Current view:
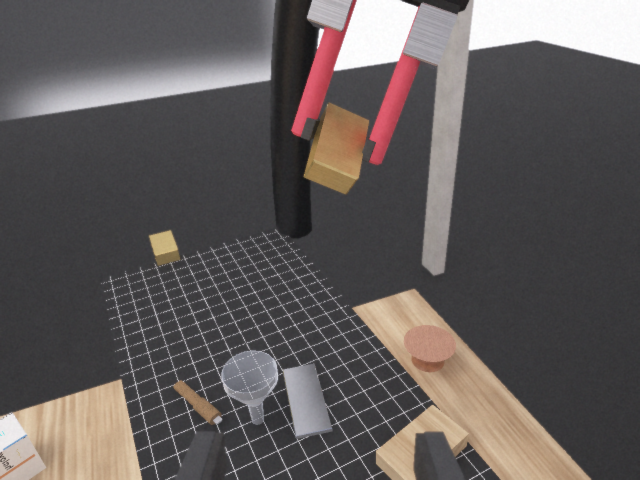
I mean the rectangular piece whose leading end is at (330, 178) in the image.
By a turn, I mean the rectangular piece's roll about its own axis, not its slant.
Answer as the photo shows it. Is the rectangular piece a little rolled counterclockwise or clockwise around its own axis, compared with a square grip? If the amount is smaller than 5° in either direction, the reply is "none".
clockwise
